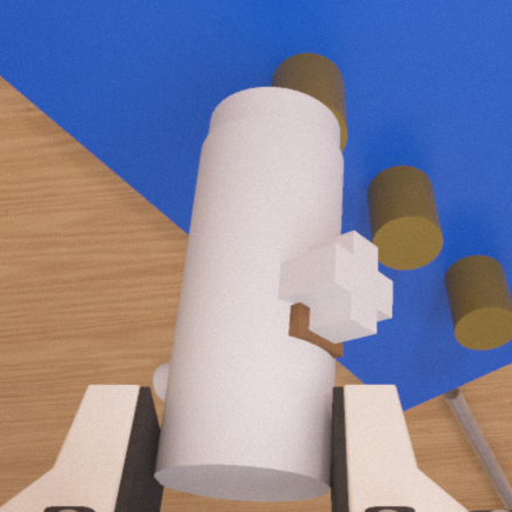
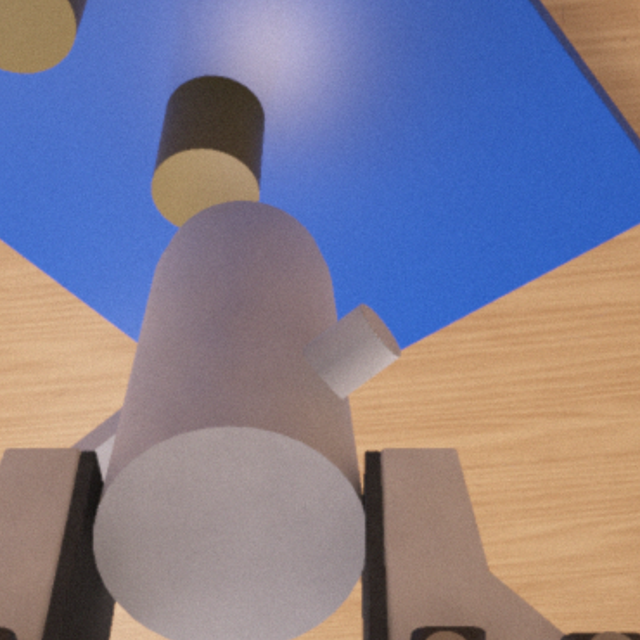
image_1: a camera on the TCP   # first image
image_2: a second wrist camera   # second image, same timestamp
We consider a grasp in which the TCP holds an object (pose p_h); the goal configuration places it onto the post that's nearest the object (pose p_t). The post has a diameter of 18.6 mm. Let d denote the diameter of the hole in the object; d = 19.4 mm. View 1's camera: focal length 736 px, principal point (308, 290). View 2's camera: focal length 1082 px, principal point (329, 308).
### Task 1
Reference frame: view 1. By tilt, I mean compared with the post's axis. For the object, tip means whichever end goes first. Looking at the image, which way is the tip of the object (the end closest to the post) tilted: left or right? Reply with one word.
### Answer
right

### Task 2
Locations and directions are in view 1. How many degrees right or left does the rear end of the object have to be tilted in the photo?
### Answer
2° right.

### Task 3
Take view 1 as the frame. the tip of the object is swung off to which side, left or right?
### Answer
right

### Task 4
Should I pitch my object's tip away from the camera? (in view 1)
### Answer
Yes.

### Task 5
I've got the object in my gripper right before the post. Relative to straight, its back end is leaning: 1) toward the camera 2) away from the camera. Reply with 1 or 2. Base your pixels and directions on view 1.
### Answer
2

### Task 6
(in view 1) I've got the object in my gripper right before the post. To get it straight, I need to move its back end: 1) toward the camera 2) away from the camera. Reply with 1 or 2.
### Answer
1

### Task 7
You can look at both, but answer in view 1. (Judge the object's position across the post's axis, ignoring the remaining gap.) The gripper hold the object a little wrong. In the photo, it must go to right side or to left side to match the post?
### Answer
Right side

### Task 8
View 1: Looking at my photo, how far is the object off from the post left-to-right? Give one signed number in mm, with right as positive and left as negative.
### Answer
-7.1 mm

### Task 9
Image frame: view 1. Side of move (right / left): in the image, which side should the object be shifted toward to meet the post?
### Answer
Right

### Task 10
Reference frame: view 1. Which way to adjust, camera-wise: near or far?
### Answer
Far.

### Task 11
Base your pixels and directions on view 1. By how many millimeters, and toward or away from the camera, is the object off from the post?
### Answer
8.4 mm toward the camera.
